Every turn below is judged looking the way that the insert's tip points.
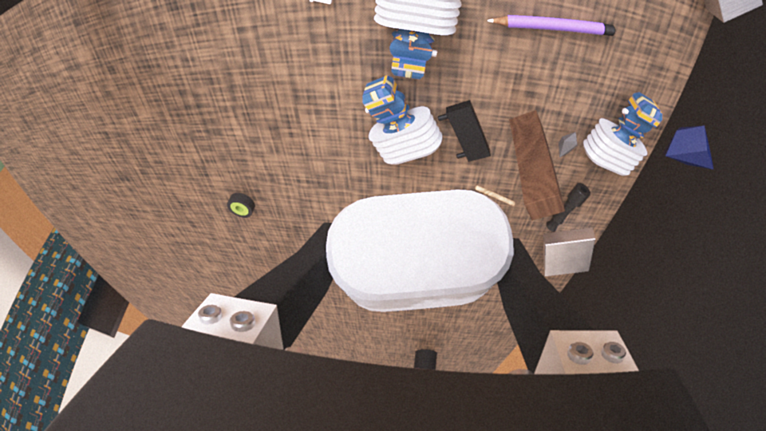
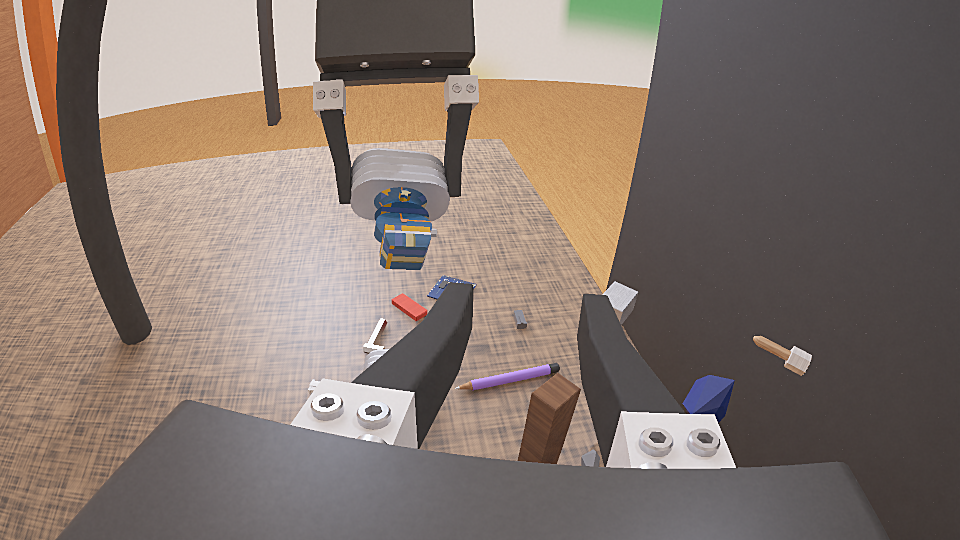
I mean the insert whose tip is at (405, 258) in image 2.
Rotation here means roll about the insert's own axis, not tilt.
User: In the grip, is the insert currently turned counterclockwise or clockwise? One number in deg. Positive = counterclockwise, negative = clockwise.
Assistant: +10
